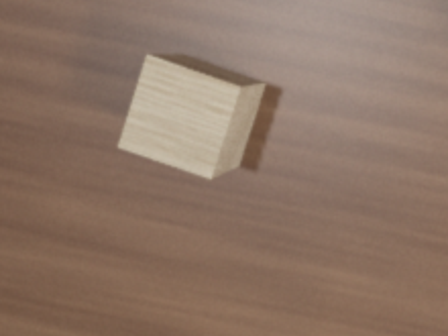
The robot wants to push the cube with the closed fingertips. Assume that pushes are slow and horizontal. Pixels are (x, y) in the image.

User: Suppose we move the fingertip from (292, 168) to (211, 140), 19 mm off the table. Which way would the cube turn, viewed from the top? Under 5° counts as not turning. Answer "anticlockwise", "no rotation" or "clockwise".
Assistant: clockwise
